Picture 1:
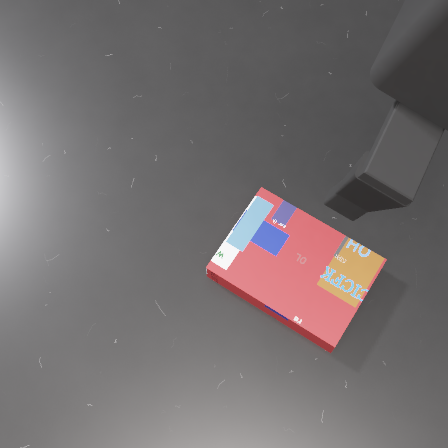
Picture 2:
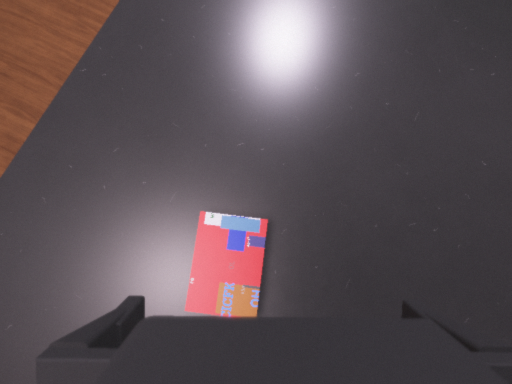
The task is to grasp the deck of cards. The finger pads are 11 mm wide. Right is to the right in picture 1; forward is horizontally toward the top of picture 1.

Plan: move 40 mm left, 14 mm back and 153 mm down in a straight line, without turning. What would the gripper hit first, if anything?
Nothing
